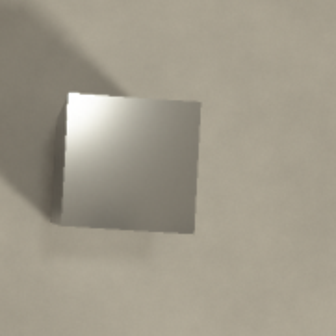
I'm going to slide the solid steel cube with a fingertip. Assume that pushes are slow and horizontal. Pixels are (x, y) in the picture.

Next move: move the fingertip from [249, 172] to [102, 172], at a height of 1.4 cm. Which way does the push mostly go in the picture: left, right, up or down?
left

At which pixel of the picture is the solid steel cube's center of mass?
[116, 169]

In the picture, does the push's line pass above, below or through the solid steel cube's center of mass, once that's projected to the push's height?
Through it

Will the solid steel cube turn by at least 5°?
No
